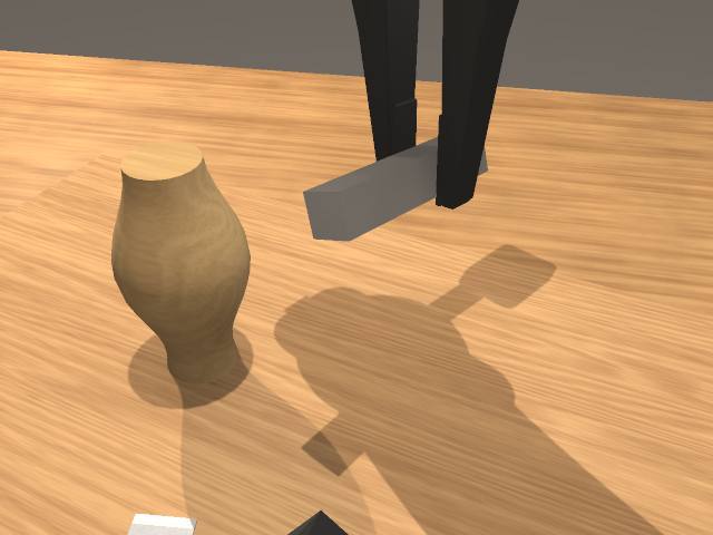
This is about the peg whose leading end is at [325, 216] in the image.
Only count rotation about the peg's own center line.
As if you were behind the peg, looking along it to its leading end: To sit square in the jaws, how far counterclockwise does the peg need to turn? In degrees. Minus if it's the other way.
14

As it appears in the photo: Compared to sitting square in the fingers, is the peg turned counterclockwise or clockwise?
counterclockwise

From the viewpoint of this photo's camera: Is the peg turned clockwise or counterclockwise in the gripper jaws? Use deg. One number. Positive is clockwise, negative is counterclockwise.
-14

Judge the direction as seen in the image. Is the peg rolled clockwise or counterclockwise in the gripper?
counterclockwise
